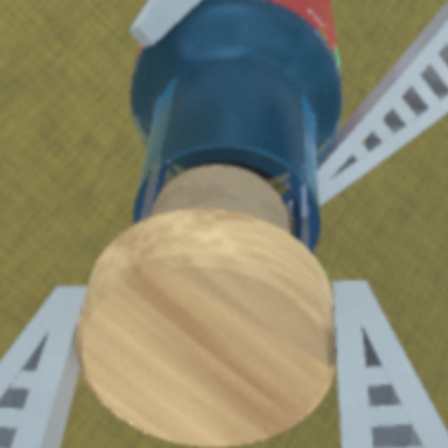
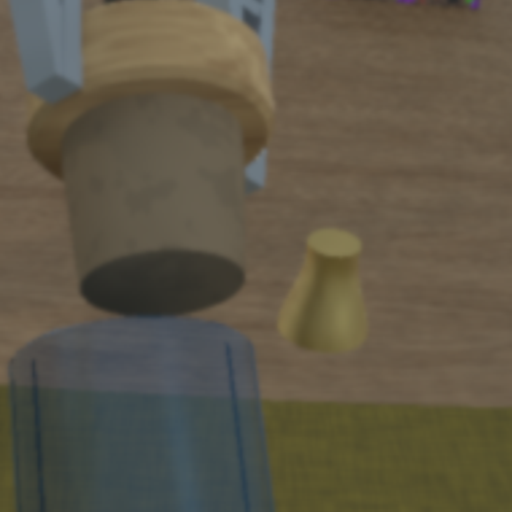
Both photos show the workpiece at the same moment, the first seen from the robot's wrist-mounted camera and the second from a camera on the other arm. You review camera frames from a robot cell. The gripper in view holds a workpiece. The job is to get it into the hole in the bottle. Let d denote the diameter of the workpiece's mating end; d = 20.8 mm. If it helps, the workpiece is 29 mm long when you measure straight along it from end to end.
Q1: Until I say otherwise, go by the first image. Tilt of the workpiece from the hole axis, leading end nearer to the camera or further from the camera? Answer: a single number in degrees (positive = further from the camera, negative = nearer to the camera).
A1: 0
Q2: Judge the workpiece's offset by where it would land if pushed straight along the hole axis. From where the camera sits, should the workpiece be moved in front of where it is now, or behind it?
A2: behind
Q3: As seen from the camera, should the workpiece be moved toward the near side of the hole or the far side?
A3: far
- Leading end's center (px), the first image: [220, 223]
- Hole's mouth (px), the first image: [226, 226]
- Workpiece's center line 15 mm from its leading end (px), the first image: [212, 289]
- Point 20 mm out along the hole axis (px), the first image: [219, 312]
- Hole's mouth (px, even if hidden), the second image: [131, 360]
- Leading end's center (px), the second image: [162, 285]
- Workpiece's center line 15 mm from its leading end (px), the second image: [153, 166]
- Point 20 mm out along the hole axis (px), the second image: [118, 198]
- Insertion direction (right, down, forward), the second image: [0.12, 0.88, -0.46]
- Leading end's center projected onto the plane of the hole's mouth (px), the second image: [168, 347]
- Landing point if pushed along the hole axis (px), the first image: [222, 195]
